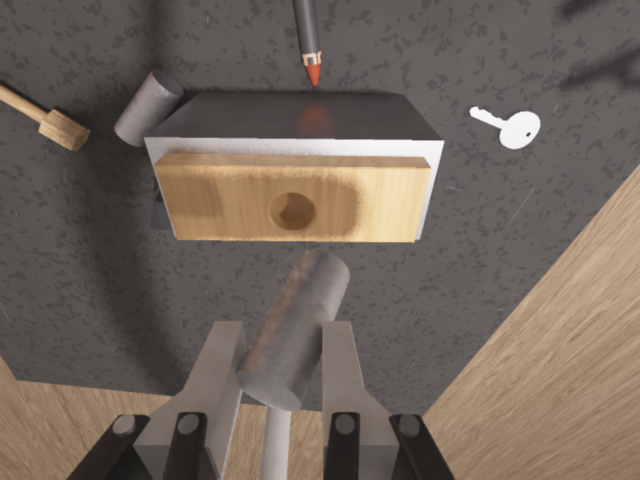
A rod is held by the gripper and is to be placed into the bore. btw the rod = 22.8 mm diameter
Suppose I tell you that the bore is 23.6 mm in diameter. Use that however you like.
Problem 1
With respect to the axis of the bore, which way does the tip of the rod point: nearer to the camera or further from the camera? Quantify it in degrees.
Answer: Nearer, 7°
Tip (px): (323, 270)
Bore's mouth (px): (291, 213)
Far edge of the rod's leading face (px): (322, 287)
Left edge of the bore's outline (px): (269, 212)
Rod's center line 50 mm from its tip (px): (270, 383)
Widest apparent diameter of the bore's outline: 45 px
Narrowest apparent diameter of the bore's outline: 38 px
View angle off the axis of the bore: 33°
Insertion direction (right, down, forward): [0.00, -0.60, 0.80]
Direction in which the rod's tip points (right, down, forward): [0.34, -0.64, 0.69]
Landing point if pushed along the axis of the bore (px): (322, 214)
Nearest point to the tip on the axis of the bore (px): (284, 269)
